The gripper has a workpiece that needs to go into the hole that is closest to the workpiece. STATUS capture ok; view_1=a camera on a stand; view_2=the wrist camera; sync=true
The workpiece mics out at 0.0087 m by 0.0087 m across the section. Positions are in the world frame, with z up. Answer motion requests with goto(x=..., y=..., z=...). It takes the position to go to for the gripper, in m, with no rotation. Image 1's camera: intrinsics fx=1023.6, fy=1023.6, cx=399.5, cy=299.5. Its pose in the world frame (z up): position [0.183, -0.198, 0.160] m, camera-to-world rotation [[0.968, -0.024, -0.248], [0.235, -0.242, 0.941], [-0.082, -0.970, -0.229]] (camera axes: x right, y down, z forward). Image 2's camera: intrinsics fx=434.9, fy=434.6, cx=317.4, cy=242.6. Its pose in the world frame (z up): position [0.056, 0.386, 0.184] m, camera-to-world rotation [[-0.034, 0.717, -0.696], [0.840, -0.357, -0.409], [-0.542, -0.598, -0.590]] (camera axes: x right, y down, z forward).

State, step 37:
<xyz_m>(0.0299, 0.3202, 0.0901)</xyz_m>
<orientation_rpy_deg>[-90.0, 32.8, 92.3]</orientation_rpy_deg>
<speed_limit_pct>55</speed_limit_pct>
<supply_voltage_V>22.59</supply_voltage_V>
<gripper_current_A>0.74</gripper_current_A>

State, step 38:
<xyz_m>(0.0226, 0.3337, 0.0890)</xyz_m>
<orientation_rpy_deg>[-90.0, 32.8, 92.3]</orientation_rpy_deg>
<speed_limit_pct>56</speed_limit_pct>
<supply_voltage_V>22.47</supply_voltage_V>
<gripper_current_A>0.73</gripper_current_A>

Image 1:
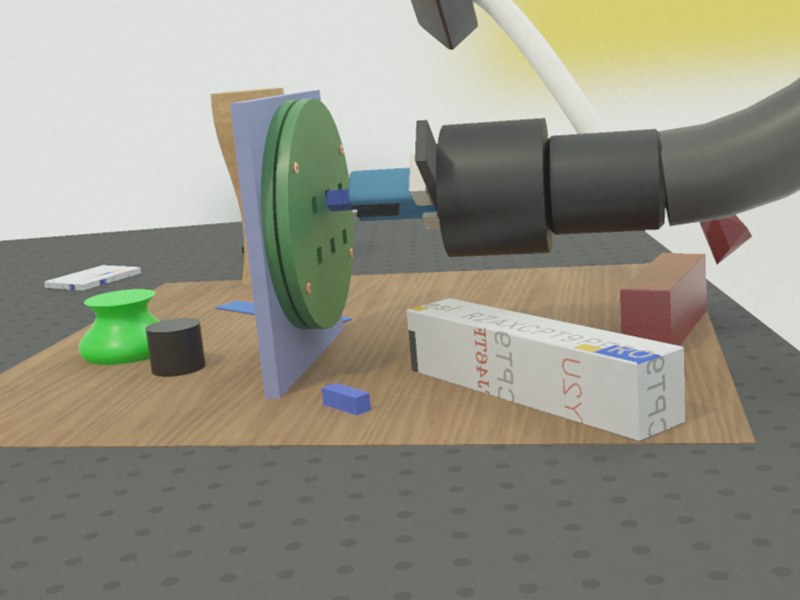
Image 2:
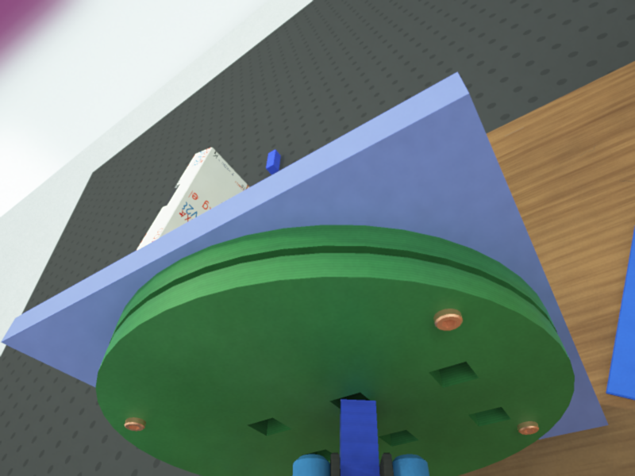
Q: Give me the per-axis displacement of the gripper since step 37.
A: (-0.0073, 0.0135, -0.0011)
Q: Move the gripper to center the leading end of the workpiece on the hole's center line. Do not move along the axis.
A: goto(x=0.0226, y=0.3337, z=0.0910)
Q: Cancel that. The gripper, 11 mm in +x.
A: goto(x=0.0336, y=0.3337, z=0.0890)
